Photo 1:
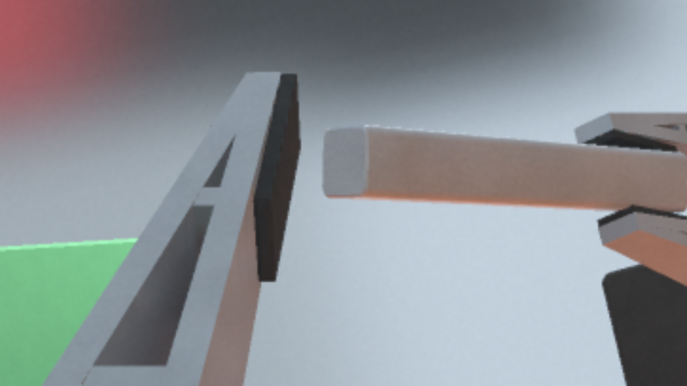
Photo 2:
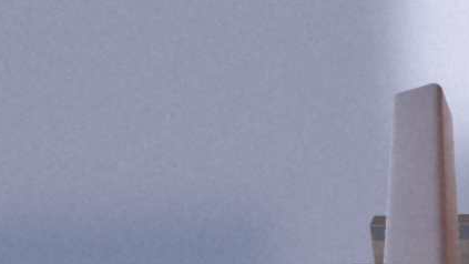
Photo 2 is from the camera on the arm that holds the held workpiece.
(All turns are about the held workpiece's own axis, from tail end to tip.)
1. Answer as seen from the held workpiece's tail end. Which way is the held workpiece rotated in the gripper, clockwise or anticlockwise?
Anticlockwise

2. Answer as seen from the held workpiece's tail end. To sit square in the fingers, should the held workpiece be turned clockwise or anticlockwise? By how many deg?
19° clockwise
